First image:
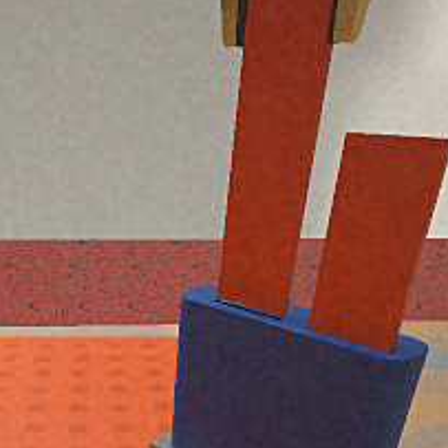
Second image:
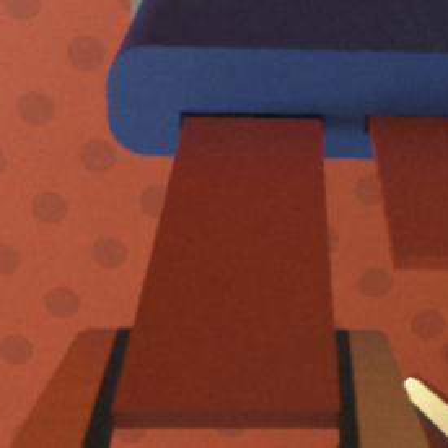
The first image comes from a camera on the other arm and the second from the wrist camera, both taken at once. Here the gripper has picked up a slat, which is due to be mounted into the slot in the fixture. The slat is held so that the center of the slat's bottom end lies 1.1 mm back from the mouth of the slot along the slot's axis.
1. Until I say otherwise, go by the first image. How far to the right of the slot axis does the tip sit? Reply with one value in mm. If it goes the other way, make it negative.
0.3

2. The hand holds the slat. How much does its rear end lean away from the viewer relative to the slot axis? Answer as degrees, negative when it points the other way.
0

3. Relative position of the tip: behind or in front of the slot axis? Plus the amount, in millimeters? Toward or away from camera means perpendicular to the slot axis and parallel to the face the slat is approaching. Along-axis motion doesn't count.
0.1 mm behind
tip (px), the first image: (250, 305)
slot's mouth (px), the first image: (249, 309)
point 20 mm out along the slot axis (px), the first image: (257, 251)
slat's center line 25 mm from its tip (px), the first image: (260, 231)
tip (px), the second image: (253, 123)
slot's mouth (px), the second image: (252, 122)
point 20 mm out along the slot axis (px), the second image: (248, 163)
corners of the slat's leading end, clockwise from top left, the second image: (184, 116), (321, 118), (320, 131), (184, 128)
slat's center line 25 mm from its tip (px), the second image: (248, 176)
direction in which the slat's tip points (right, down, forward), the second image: [-0.06, -0.30, 0.95]
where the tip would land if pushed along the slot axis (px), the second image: (253, 121)
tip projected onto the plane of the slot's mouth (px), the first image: (250, 309)
